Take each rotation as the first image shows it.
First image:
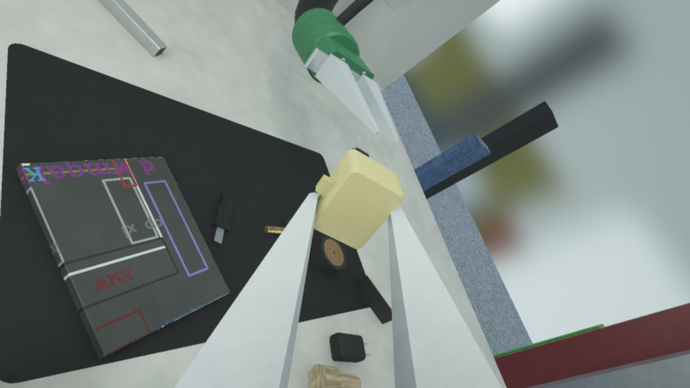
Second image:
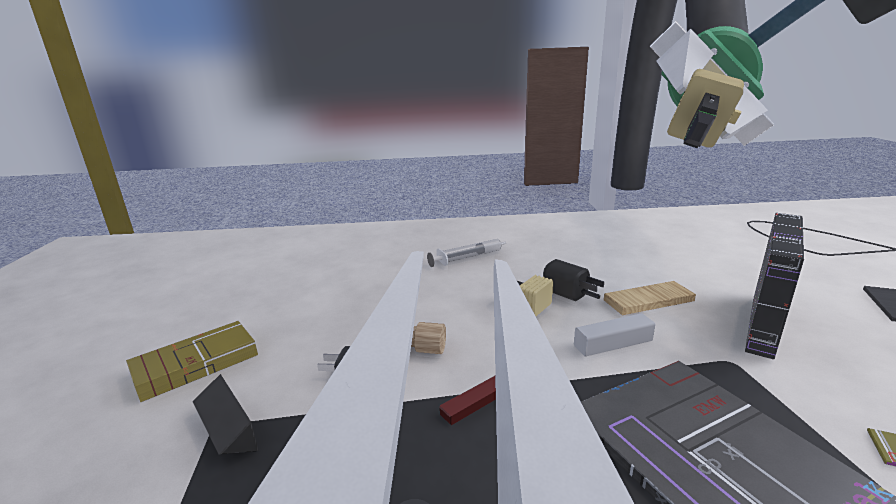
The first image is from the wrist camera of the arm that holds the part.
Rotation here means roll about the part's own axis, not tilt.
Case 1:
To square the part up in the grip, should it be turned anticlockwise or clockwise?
Anticlockwise
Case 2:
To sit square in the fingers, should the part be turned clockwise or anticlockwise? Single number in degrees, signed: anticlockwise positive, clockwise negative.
27
